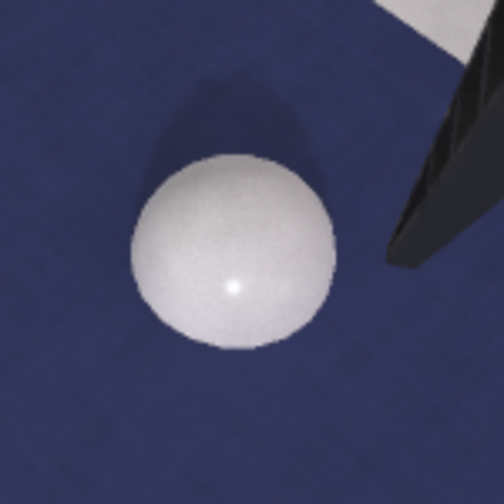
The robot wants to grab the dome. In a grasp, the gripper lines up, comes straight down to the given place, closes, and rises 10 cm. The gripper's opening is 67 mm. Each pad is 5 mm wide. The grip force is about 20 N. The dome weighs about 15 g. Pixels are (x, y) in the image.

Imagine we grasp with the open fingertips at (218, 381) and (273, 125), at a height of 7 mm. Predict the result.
It's held firmly, and lifts cleanly.
